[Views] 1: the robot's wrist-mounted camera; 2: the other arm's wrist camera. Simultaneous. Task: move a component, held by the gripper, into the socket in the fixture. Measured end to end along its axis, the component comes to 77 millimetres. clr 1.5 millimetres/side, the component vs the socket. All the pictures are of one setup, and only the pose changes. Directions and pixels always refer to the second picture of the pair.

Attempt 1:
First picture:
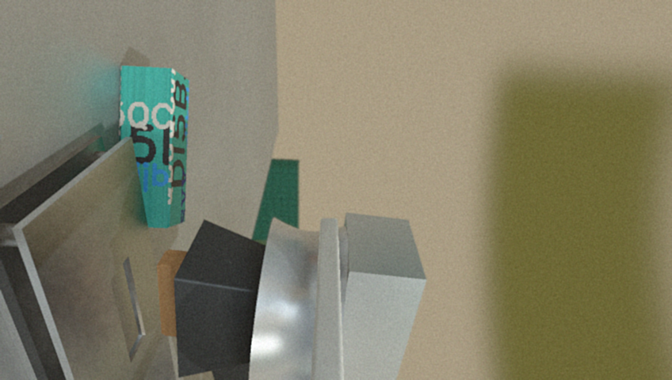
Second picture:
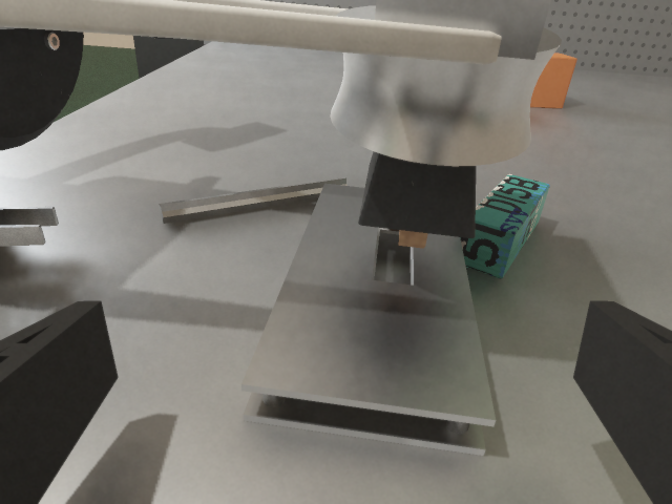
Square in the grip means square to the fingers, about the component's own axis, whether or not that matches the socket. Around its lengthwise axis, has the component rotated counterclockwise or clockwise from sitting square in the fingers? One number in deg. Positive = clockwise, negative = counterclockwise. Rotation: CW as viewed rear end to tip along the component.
0.0
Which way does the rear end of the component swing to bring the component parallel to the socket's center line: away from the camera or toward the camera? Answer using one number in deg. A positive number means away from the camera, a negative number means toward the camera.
5.0
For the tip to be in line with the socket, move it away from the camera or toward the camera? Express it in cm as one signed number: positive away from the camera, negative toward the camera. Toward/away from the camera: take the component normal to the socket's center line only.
-0.42
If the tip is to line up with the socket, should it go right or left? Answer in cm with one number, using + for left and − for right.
0.39
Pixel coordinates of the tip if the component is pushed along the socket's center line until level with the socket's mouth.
(407, 248)
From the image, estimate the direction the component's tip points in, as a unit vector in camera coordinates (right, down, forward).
[-0.06, 0.81, 0.59]

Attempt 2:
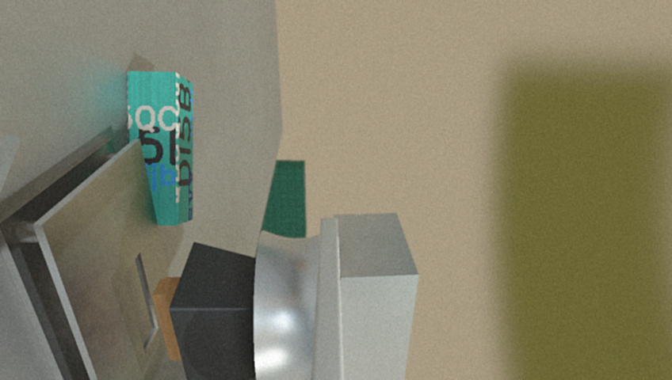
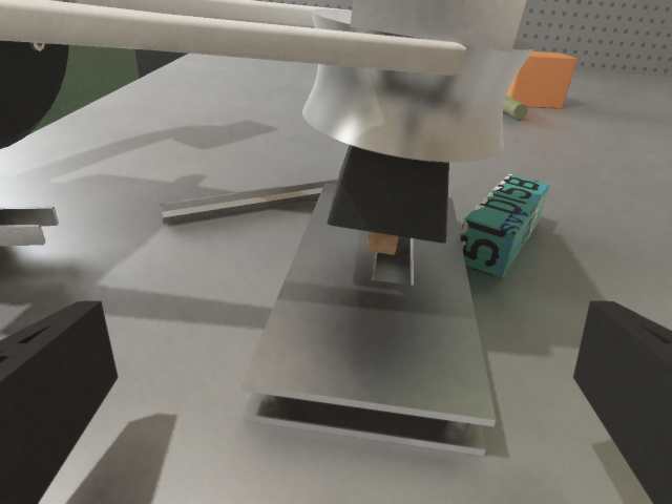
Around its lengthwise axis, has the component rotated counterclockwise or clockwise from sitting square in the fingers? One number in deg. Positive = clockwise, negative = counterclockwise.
-2.1
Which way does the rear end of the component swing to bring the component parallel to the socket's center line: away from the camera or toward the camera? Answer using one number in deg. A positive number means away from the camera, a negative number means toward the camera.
-0.7
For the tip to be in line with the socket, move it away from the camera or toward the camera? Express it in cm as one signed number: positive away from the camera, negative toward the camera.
0.23
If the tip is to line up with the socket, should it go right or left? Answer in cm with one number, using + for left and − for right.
-0.49
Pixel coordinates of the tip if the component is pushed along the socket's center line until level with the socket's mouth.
(378, 254)
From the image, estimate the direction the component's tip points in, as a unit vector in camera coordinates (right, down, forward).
[-0.14, 0.85, 0.51]

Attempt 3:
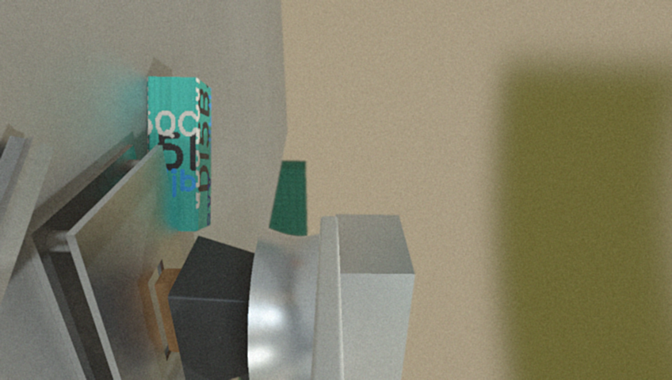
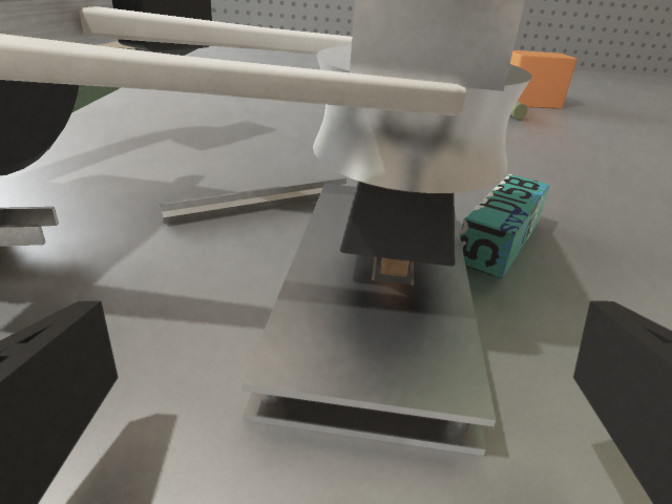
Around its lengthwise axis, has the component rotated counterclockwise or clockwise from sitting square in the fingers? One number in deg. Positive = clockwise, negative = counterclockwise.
0.0
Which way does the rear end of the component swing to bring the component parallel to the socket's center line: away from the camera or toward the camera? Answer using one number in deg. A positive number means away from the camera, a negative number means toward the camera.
0.0
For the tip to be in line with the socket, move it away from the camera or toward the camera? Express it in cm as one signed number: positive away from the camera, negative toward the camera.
0.00
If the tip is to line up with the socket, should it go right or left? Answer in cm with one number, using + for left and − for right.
0.00
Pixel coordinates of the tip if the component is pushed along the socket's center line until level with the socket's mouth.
(394, 252)
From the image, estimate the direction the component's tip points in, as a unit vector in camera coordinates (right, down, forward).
[-0.07, 0.86, 0.51]
